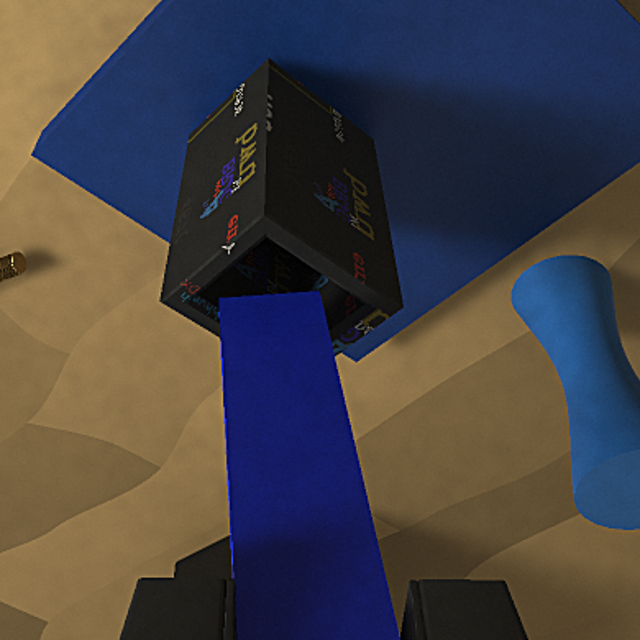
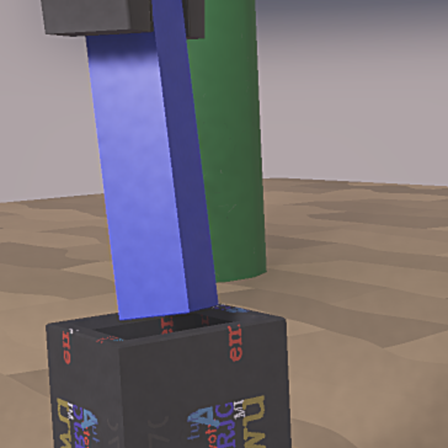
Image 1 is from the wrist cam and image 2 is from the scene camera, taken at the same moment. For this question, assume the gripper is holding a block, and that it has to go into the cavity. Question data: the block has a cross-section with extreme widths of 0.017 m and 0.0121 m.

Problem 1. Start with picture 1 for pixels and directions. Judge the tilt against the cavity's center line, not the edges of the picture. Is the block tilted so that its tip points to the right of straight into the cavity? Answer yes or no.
no
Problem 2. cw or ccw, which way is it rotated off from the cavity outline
ccw
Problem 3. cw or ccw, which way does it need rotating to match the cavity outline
cw
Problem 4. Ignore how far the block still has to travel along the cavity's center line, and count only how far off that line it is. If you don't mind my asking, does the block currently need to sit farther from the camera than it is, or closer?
closer
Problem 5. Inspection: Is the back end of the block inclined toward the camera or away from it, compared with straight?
The back end is inclined 6° toward the camera.
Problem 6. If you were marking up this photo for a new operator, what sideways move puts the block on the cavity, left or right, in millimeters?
Right, 2.1 mm
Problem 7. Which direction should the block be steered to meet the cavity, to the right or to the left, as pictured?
It should be steered to the right.
